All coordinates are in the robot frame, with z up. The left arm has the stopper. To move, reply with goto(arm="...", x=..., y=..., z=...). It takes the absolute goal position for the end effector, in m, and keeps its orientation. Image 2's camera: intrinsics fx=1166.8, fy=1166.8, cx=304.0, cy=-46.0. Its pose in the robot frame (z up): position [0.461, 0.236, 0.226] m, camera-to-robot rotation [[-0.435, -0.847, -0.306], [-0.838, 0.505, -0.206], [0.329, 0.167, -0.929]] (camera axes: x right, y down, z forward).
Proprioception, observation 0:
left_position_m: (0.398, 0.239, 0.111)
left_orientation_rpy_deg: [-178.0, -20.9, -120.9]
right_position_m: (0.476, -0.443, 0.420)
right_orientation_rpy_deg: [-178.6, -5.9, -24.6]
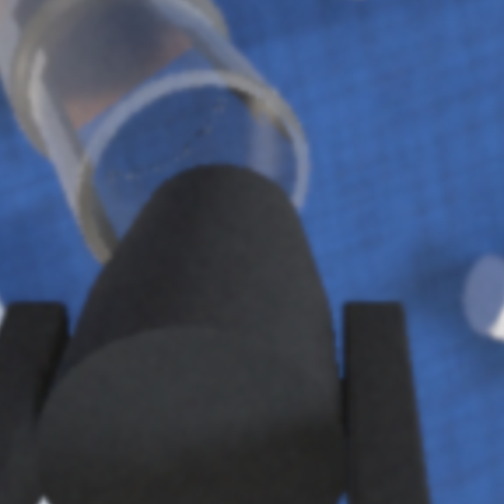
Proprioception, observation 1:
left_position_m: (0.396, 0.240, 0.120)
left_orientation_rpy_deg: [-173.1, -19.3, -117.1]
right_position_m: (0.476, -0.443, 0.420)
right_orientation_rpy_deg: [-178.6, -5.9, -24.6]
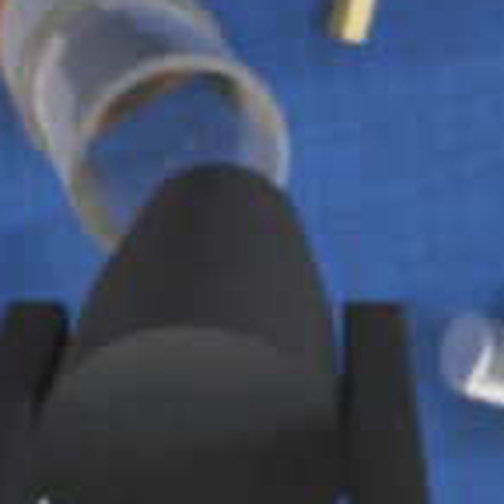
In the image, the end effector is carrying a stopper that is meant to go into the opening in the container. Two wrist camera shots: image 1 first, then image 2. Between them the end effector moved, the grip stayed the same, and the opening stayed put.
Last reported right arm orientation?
[-178.6, -5.9, -24.6]
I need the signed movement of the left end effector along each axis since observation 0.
(-0.002, 0.001, 0.009)
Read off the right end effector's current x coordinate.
0.476 m
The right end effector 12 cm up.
goto(arm="right", x=0.476, y=-0.443, z=0.540)
